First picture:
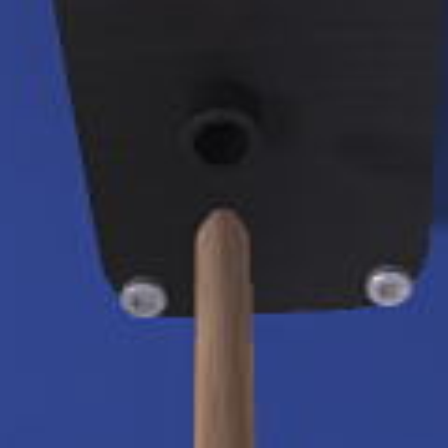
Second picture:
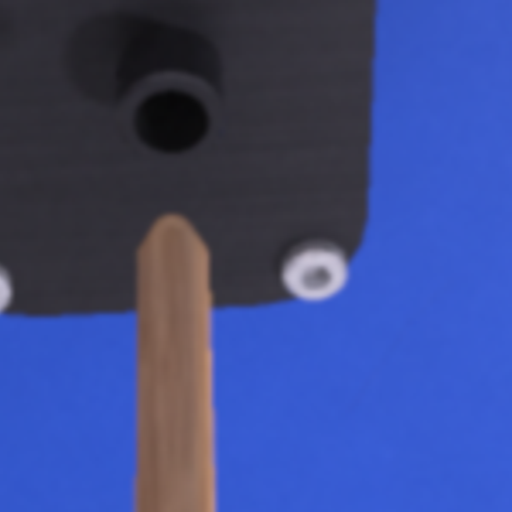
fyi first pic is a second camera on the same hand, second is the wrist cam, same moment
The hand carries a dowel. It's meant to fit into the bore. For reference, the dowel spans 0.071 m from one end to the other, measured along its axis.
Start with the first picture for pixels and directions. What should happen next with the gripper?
It's lined up and straight, so push it straight in.
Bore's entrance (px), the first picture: [222, 144]
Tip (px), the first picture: [222, 219]
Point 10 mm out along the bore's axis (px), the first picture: [222, 194]
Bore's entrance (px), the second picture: [171, 122]
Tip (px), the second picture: [172, 229]
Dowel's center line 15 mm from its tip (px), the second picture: [173, 355]
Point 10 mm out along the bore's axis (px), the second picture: [172, 195]
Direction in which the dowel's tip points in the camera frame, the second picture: [-0.02, -0.81, 0.58]
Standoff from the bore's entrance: 14.5 mm
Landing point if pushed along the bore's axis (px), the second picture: [171, 121]
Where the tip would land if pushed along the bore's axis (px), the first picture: [222, 145]
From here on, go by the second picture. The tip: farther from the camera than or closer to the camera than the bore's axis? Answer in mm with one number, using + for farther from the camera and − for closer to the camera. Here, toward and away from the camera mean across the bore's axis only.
-0.1
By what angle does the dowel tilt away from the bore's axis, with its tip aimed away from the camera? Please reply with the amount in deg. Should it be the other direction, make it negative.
0
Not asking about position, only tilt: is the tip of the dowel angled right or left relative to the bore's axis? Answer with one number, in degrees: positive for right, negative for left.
0
